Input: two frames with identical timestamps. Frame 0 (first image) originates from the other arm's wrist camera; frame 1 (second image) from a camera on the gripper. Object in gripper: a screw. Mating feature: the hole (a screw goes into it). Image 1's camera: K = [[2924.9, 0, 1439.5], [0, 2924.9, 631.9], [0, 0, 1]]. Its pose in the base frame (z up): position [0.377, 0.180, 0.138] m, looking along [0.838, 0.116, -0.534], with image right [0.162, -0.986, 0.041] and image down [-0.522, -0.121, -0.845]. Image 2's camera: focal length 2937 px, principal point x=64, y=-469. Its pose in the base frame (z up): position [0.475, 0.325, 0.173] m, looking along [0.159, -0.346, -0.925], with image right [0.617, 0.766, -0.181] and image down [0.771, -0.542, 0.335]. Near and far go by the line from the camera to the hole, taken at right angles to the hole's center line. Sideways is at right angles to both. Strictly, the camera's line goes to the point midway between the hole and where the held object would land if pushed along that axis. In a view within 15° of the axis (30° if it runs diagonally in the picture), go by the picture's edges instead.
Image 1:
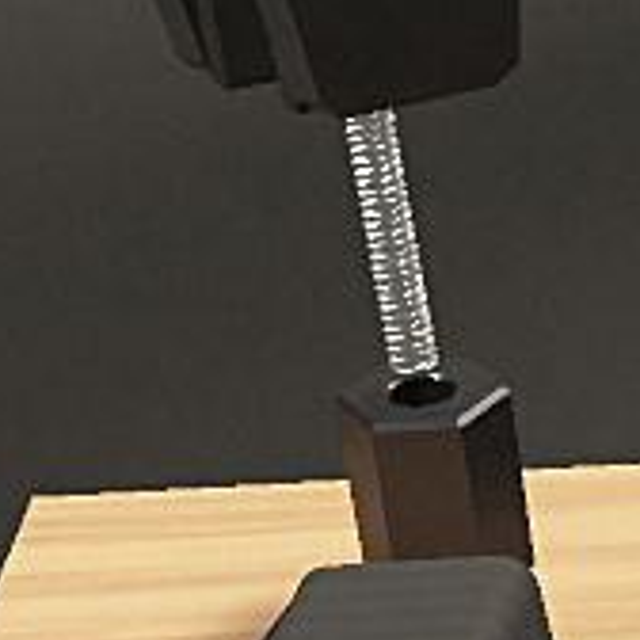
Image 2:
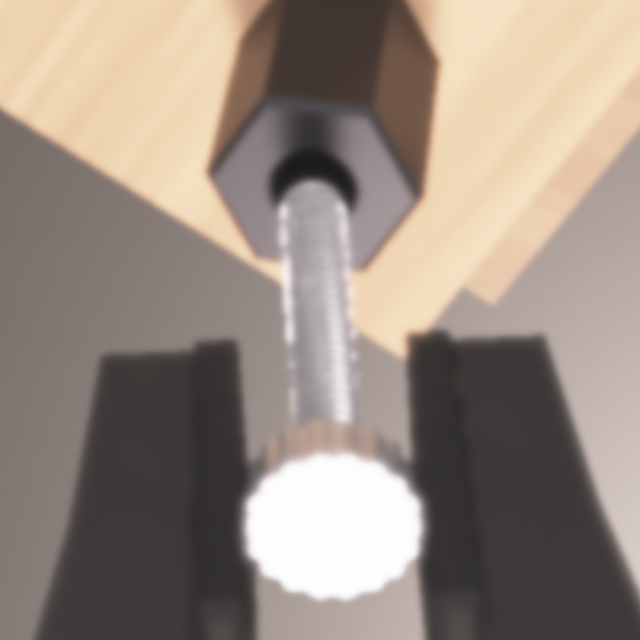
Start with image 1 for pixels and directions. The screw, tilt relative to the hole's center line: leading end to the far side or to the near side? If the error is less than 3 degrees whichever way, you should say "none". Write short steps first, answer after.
Leading end at x=414, y=367
10 mm back along its center line: x=386, y=214
If it were straight, that would be at x=391, y=222
The difference has a component of 9.5 px to the far side
At about 6.59 px/mm, that's 9.5 / 6.59 = 1.4 mm
Its rear end leans asin(1.4 / 10) = 8° that way, so its leading end points to the near side
Answer: Near side
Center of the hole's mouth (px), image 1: x=421, y=390
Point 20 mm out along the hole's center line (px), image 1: x=373, y=94
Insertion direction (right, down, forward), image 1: [-0.04, 0.84, 0.53]
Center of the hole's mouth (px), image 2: x=313, y=189
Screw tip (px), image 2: x=312, y=205
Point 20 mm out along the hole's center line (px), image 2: x=264, y=444
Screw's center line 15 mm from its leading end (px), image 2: x=325, y=407
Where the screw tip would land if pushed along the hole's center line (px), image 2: x=315, y=187
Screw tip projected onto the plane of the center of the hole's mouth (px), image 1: x=418, y=390
